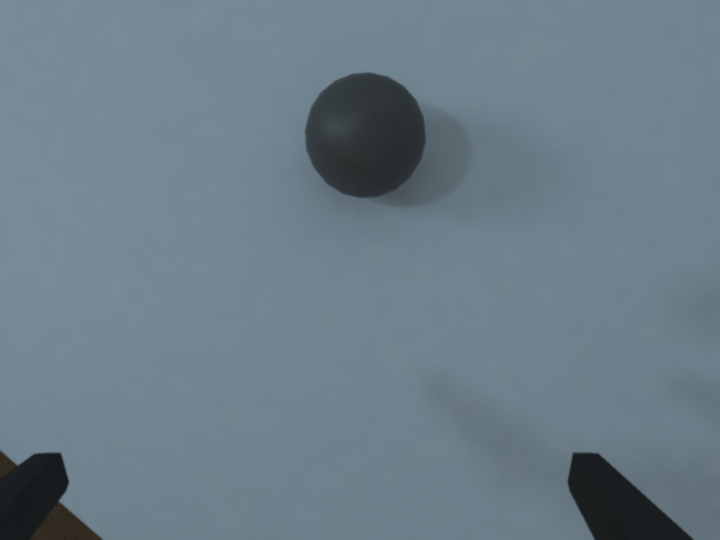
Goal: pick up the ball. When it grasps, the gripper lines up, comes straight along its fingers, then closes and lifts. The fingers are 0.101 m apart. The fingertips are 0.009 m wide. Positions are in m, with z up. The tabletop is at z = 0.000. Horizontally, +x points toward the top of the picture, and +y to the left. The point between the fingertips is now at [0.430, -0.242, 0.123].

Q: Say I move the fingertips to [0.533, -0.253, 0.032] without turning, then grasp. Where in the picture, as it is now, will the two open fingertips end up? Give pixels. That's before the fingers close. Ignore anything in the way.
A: [247, 137] and [491, 135]

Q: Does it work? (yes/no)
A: yes
